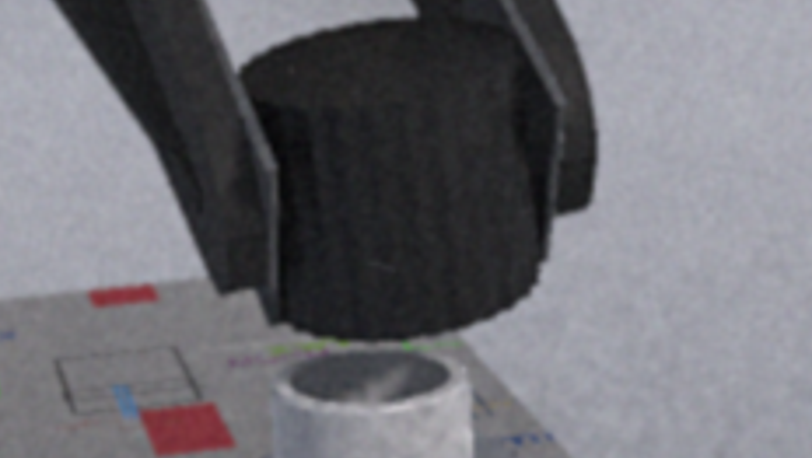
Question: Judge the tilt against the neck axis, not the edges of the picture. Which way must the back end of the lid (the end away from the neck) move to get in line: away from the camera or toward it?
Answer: Away from the camera
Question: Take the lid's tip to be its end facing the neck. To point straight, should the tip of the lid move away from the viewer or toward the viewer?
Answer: toward
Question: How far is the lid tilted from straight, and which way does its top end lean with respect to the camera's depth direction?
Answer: 7 degrees, top end toward the camera
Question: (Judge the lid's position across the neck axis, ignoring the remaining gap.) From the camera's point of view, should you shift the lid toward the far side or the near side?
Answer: The near side
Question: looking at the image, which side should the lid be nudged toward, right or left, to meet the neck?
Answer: left
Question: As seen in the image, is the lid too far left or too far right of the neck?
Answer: Too far right
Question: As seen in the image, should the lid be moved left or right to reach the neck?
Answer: Left
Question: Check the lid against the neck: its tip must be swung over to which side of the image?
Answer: Left
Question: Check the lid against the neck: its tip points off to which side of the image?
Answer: Right
